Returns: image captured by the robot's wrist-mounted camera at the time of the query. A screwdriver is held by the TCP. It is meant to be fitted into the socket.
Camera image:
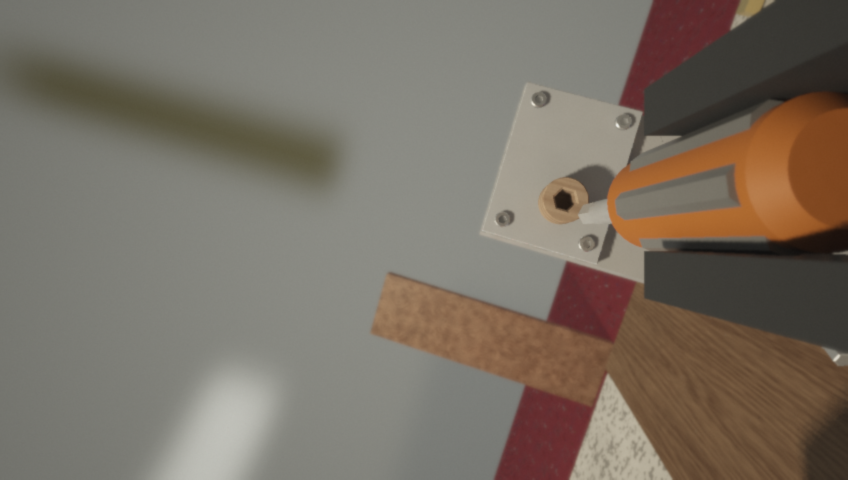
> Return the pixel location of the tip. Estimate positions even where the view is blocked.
[588, 214]
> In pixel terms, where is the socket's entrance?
[565, 199]
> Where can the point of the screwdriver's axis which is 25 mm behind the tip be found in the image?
[622, 208]
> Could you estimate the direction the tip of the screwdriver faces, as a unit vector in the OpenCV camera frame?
[0.01, 0.01, 1.00]
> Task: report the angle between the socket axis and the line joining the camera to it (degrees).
13
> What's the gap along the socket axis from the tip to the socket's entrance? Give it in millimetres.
Unclear from nearly end-on: about 0 to 5 mm. A side view would settle it.
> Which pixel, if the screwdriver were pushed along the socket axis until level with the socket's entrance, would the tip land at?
[586, 215]
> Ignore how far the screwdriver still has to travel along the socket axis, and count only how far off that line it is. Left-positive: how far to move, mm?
6.3 mm
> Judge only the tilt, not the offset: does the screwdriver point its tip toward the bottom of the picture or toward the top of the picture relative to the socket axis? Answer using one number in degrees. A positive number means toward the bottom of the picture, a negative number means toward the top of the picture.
-1
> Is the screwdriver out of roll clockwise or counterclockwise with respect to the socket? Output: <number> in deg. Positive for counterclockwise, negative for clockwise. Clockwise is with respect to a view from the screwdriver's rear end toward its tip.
17
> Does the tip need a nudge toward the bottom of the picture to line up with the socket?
No
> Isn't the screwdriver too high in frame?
No
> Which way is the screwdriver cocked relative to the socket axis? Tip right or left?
Left
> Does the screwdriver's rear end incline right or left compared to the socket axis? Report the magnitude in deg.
5° right
